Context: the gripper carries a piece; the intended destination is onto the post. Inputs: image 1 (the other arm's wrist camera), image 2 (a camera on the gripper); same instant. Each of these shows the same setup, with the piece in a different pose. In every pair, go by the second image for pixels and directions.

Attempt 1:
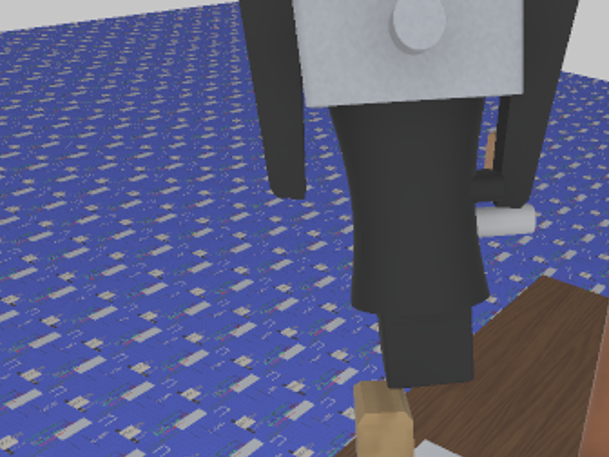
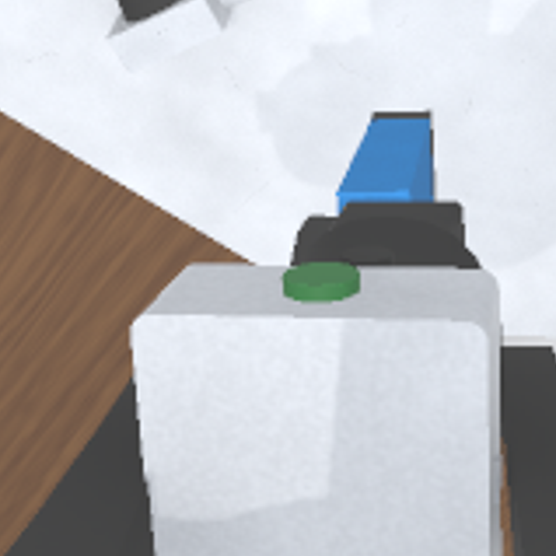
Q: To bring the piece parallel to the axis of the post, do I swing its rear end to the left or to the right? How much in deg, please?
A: 4° right
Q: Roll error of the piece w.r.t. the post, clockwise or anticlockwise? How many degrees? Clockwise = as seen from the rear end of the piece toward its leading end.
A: 1° clockwise
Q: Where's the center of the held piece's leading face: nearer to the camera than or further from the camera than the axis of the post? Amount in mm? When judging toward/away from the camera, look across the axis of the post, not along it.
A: 12.3 mm nearer
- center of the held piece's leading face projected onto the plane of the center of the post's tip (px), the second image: (407, 283)
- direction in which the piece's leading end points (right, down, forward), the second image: [0.13, -0.29, 0.95]
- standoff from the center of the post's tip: 2.2 mm

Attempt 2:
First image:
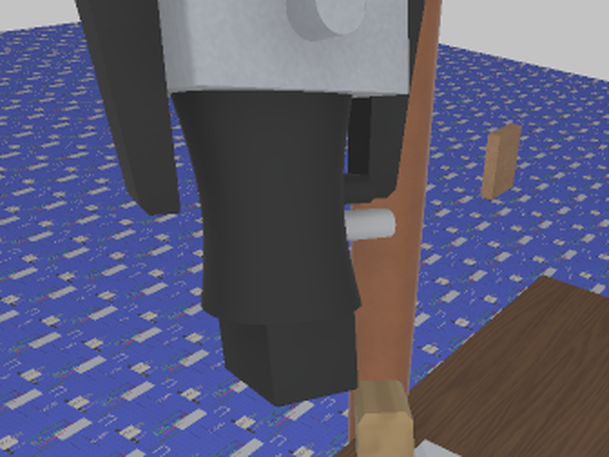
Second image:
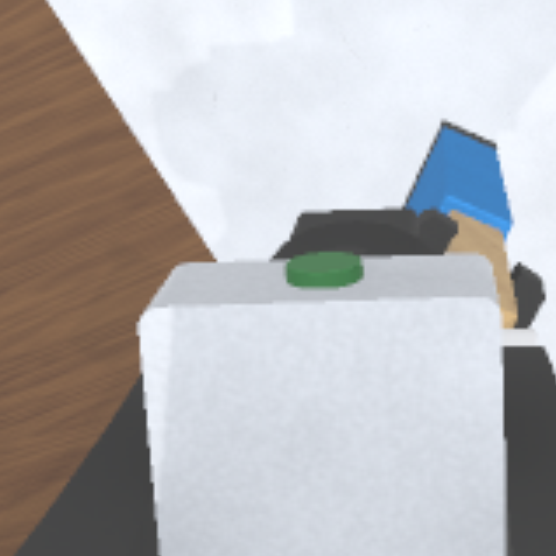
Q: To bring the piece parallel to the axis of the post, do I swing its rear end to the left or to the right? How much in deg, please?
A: 0°
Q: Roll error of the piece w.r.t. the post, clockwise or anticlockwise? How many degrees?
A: 26° anticlockwise
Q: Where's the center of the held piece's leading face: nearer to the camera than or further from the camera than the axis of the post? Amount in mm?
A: 9.5 mm nearer
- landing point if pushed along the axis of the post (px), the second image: (362, 291)
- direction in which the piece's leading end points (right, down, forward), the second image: [0.00, -0.25, 0.97]
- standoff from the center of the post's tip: 2.7 mm

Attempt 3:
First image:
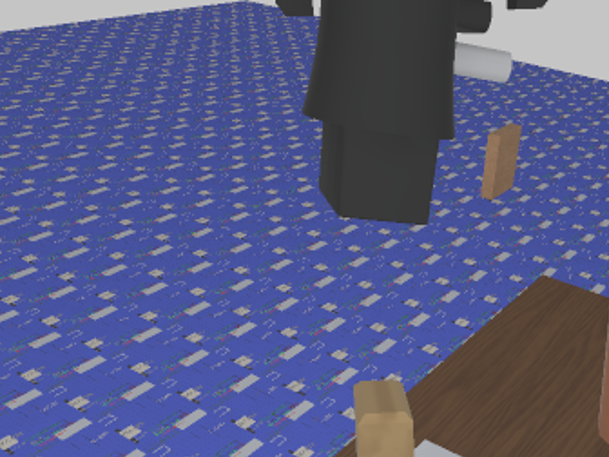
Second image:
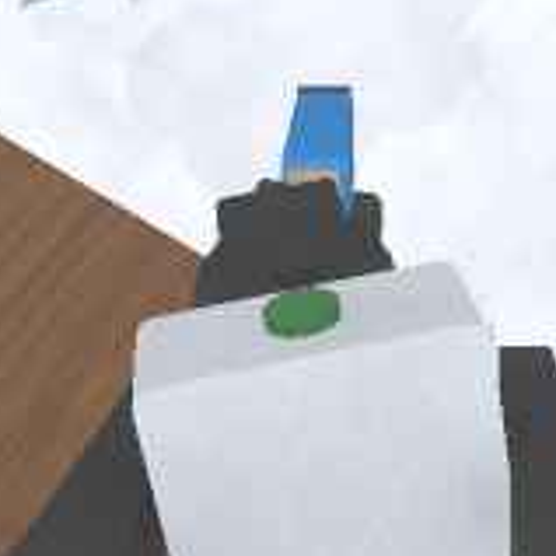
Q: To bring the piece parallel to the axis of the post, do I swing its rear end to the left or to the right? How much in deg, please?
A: 8° left
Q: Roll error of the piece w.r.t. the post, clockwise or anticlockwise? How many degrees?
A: 8° anticlockwise
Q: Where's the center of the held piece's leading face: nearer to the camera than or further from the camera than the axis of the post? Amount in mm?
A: 15.3 mm nearer
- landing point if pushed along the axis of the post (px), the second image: (302, 205)
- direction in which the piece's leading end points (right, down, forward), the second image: [-0.17, -0.37, 0.91]
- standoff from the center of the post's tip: 30.5 mm

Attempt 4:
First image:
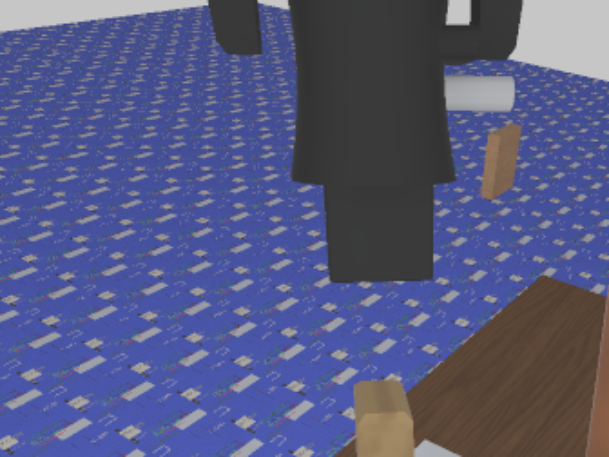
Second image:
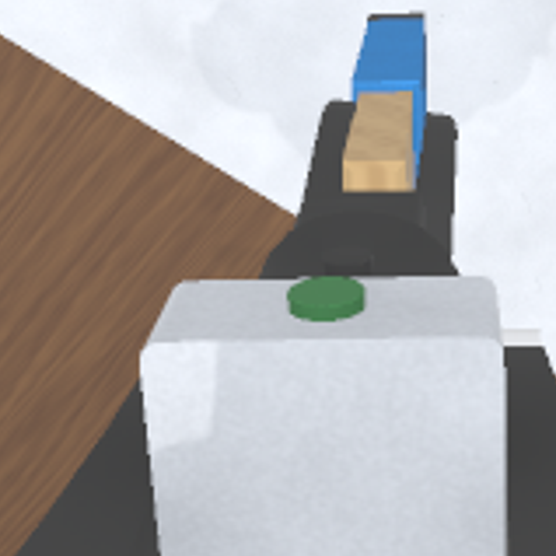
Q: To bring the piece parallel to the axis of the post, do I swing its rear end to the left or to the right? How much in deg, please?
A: 0°
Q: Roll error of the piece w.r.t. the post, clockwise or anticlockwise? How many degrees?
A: 0°
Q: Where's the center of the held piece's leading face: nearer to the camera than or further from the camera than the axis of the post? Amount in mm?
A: 0.2 mm nearer
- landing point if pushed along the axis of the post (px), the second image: (374, 220)
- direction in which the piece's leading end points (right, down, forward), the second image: [0.02, -0.34, 0.94]
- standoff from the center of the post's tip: 23.1 mm

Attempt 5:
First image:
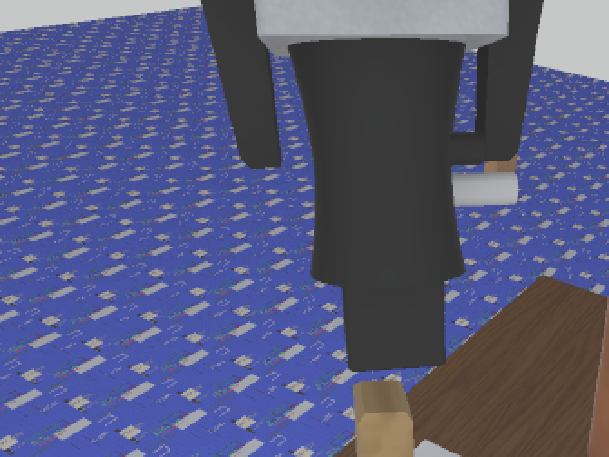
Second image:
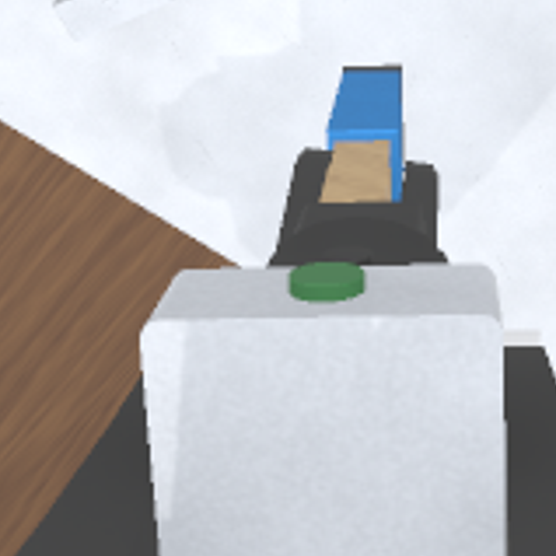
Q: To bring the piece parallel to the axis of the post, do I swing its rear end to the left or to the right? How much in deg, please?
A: 1° right
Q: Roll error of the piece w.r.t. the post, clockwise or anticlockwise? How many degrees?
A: 0°
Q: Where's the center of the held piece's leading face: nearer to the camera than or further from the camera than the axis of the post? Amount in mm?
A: 1.0 mm nearer
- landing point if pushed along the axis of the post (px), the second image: (368, 268)
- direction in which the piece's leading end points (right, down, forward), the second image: [0.02, -0.29, 0.96]
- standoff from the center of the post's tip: 9.0 mm
